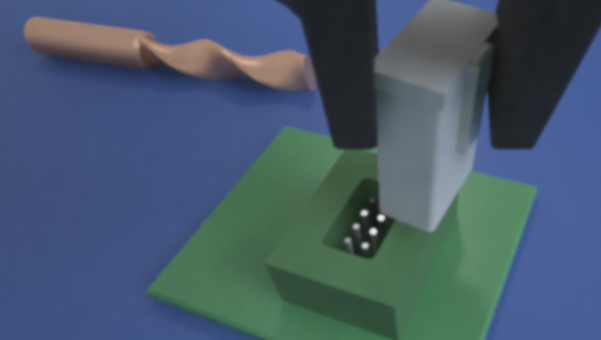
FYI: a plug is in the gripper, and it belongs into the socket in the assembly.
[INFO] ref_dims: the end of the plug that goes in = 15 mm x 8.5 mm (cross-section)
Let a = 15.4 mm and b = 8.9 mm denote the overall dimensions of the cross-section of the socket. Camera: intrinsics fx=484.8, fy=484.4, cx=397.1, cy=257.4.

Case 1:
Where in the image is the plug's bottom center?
[427, 188]
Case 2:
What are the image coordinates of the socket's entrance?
[367, 215]
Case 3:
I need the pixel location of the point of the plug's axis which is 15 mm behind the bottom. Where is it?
[433, 105]
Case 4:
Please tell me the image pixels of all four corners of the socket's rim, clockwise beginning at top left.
[363, 176], [412, 189], [372, 261], [319, 244]
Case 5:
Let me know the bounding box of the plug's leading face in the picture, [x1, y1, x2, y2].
[378, 148, 473, 234]
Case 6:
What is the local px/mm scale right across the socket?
6.4
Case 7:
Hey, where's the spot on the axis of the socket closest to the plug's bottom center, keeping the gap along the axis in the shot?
[364, 195]
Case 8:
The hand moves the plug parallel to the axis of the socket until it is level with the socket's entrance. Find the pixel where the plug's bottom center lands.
[427, 209]
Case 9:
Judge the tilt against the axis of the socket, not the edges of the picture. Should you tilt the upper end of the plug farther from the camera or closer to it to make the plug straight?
farther
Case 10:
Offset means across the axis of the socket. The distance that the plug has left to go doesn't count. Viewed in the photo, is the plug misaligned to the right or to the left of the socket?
Right
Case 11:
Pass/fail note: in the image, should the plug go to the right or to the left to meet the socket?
To the left
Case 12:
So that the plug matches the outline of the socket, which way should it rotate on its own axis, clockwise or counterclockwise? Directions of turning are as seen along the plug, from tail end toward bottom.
counterclockwise
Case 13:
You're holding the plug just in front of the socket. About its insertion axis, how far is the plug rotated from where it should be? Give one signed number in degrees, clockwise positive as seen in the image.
+5°
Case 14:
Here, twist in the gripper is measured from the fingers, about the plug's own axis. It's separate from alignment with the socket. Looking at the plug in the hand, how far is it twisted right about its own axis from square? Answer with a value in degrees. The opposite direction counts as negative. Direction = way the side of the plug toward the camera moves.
-28
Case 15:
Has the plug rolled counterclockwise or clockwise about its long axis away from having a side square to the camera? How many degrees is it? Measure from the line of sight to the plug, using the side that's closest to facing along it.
23° clockwise
